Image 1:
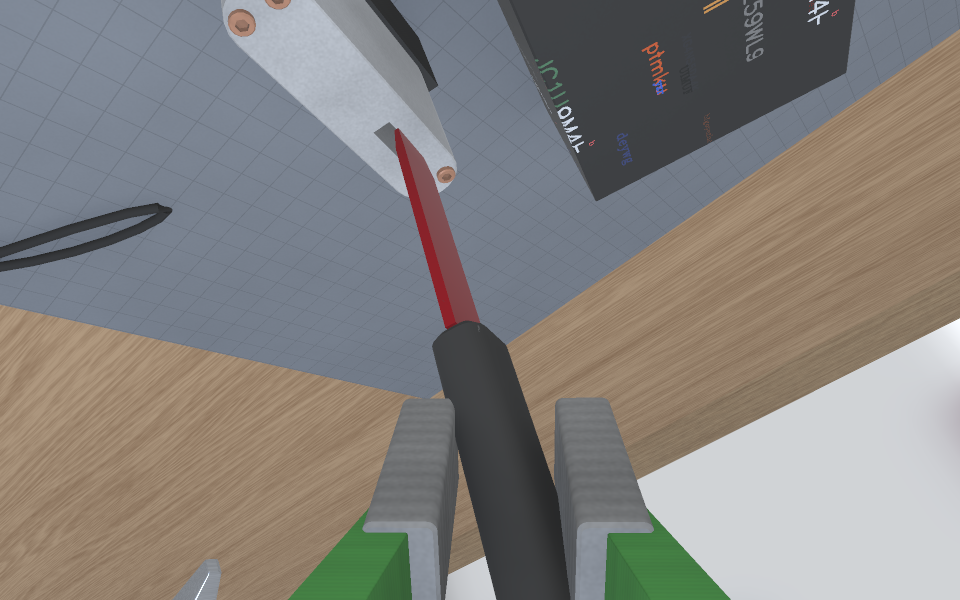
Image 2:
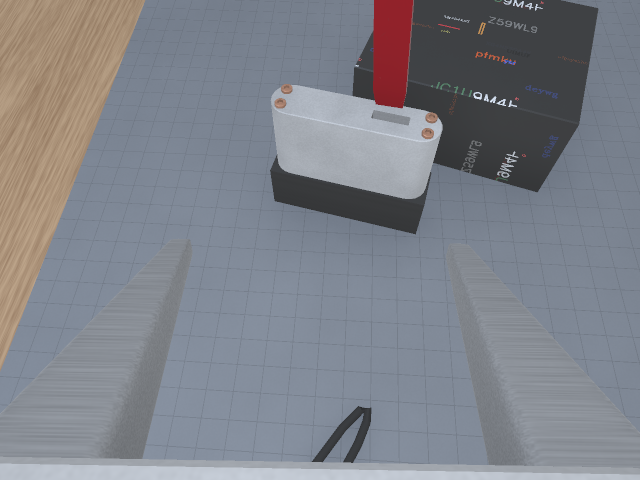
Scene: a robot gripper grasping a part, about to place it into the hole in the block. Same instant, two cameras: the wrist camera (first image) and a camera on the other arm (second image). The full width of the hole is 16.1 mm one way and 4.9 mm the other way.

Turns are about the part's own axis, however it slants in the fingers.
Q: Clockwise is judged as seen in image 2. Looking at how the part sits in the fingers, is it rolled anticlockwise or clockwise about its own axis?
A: Anticlockwise

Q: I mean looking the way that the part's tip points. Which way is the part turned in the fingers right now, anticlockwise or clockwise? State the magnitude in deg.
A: 26 degrees anticlockwise

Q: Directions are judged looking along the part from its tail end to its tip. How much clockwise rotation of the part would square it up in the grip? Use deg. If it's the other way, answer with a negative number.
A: 26

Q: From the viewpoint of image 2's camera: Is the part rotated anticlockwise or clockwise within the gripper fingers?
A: Anticlockwise

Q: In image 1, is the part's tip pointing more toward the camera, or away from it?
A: Away
